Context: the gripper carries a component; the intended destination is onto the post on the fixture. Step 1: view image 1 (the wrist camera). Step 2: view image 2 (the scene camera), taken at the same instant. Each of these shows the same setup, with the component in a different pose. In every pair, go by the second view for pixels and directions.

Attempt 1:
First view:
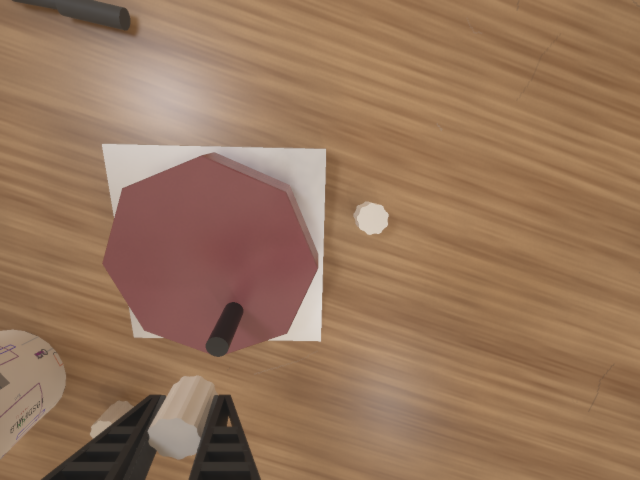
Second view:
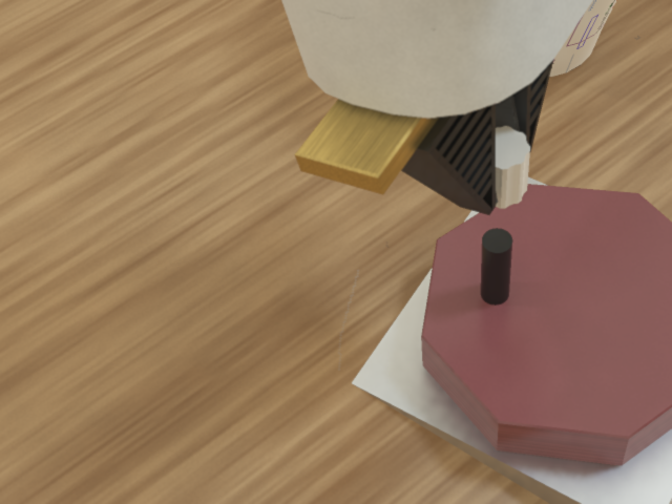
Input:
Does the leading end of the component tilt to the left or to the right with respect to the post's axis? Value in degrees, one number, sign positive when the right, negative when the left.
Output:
0

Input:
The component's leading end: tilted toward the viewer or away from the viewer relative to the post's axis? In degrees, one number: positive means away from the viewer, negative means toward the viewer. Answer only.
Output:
0
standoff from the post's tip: 24 mm

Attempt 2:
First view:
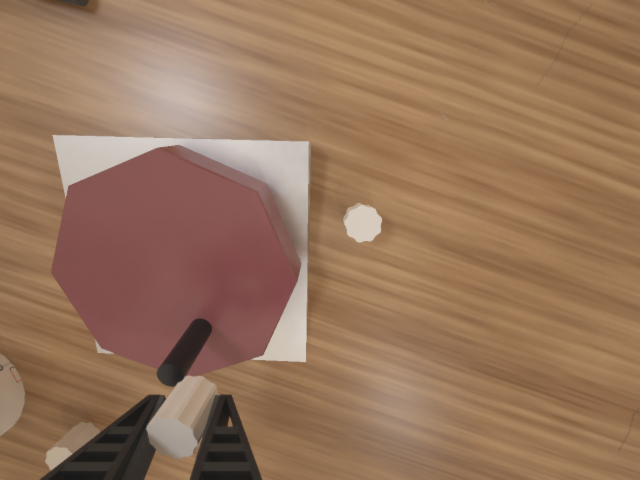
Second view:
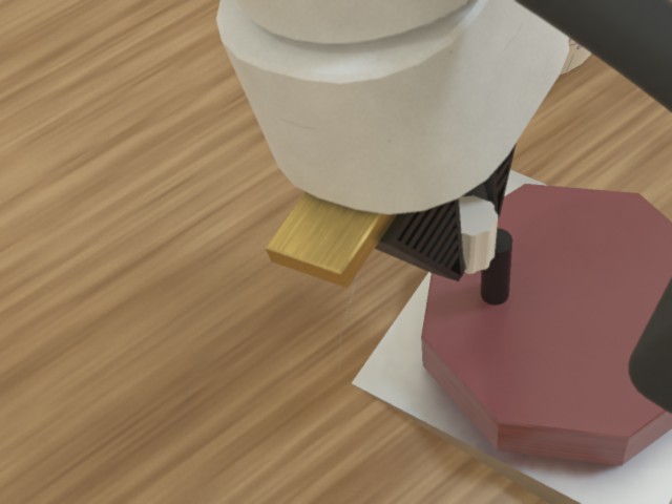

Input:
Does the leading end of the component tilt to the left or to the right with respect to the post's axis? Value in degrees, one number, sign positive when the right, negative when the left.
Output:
-2

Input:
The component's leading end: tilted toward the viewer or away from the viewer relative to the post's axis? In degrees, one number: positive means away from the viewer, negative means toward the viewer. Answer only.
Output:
-4
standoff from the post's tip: 3 mm

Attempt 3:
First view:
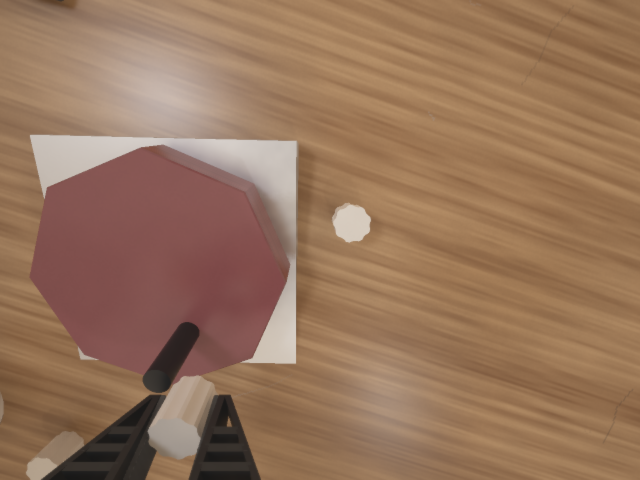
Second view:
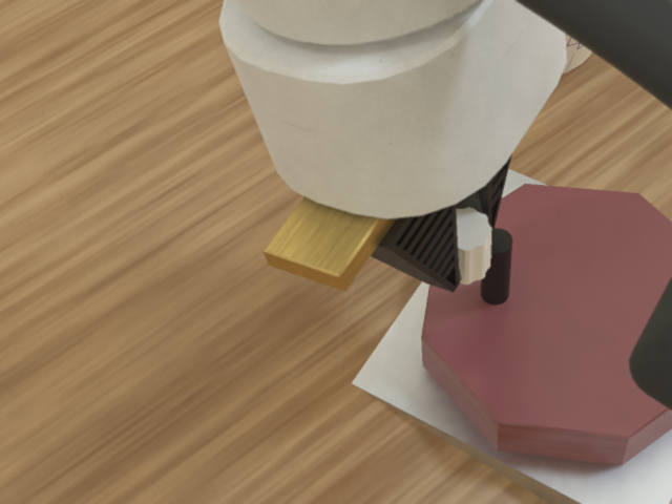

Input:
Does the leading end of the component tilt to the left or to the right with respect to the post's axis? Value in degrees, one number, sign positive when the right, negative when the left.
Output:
0

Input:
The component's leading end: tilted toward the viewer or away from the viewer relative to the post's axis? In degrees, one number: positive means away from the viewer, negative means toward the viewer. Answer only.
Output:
0
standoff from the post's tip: 0 mm
